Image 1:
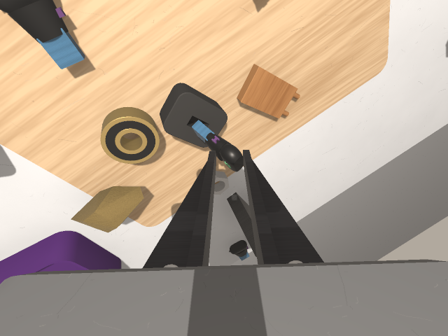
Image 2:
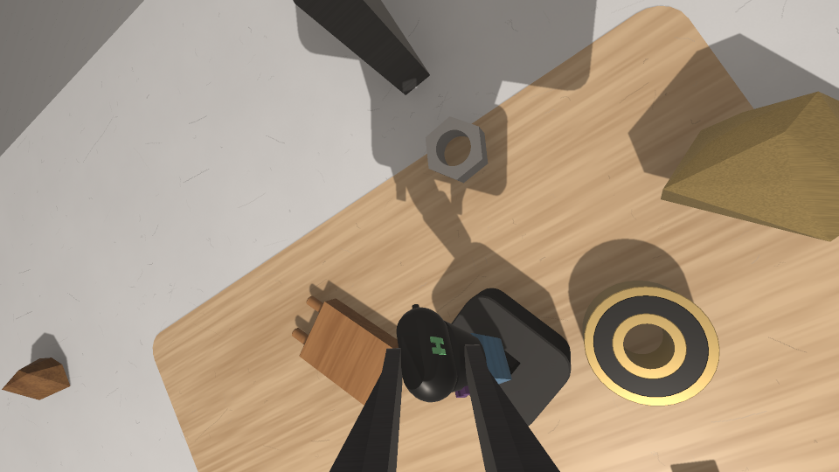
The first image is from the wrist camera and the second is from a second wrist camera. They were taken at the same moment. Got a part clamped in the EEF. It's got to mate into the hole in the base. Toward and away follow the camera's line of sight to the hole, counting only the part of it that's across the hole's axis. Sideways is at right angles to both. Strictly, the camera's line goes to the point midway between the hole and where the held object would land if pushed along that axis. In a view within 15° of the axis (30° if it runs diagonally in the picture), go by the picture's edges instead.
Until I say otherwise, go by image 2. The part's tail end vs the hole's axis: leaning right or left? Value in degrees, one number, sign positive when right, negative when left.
-32
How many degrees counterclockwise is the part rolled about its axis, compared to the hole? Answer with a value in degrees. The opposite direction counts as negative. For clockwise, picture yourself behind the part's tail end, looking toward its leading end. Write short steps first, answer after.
Across its leading end, its midline runs from x=493, y=343 to x=503, y=381
Matched to the hole, that would run from x=487, y=348 to x=510, y=376
So it's rolled about 28° clockwise
Answer: -28
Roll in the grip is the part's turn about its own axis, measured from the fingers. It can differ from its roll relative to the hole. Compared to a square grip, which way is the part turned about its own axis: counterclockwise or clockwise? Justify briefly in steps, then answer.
Across its leading end, its midline runs from x=493, y=343 to x=503, y=381
Square in the fingers, that would run from x=496, y=342 to x=500, y=382
So it's rolled about 10° counterclockwise
Answer: Counterclockwise
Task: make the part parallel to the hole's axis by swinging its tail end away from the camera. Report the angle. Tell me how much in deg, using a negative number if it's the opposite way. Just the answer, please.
4
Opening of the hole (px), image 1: x=198, y=124
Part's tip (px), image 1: x=197, y=127
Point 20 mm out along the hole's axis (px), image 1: x=204, y=135
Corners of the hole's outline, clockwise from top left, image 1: x=192, y=115, x=209, y=124, x=203, y=133, x=186, y=125
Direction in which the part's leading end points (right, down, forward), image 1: [-0.71, -0.63, 0.32]
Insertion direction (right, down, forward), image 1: [-0.35, -0.58, 0.73]
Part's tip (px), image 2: x=498, y=361
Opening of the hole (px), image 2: x=495, y=357
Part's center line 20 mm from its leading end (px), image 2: x=467, y=357
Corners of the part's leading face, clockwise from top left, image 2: x=486, y=346, x=500, y=339, x=511, y=378, x=495, y=384
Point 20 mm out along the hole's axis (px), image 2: x=486, y=373
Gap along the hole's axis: 5.4 mm
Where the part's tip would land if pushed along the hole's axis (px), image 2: x=500, y=357
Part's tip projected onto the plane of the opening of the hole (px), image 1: x=196, y=125
